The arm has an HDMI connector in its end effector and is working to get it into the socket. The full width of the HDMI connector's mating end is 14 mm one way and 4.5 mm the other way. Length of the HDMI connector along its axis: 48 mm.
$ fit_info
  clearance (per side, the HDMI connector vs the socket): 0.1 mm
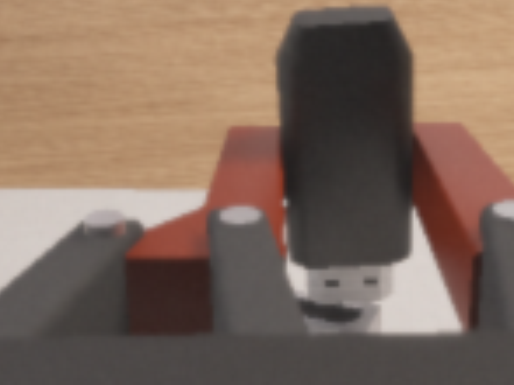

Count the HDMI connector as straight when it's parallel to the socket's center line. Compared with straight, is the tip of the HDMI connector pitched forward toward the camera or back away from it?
The tip is pitched back away from the camera.
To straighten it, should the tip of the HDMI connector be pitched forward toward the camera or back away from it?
The tip should be pitched forward toward the camera.
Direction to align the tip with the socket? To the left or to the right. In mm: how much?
5.7 mm left
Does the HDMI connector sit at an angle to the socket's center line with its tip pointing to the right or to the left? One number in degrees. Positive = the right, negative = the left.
2
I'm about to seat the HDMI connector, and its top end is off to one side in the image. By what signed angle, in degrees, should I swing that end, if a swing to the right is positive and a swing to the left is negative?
2°
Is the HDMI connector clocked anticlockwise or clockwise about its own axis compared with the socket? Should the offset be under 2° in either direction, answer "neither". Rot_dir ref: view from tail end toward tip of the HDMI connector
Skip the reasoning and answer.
anticlockwise
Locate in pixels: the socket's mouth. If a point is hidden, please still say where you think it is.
(315, 309)
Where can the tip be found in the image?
(349, 295)
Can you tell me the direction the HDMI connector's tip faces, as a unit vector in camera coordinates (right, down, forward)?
[0.08, 0.89, 0.46]
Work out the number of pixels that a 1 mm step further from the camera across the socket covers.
3.1
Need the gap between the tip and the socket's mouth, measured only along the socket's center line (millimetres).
2.7
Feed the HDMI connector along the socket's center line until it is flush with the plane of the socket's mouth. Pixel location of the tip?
(349, 310)
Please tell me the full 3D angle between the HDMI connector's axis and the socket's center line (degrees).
8
